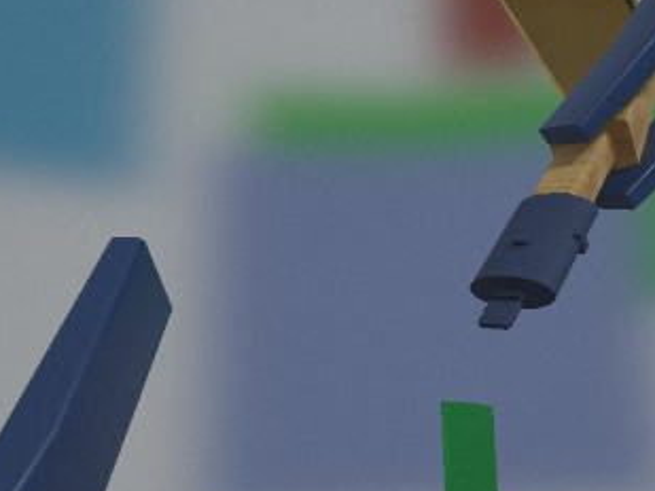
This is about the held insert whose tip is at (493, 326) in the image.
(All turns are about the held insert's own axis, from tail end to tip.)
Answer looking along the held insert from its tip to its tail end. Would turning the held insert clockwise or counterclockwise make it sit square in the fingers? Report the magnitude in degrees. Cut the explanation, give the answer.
counterclockwise, 18 degrees
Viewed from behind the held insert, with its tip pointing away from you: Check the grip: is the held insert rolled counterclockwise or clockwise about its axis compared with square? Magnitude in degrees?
counterclockwise, 18 degrees
